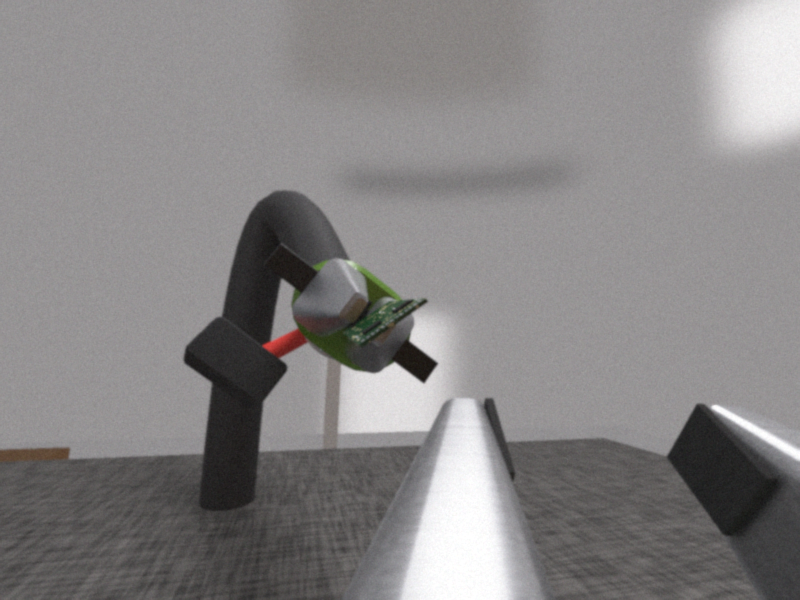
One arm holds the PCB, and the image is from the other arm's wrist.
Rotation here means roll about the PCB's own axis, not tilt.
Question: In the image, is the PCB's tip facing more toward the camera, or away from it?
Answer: toward

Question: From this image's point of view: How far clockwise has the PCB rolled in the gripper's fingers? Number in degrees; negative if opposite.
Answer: 19.2
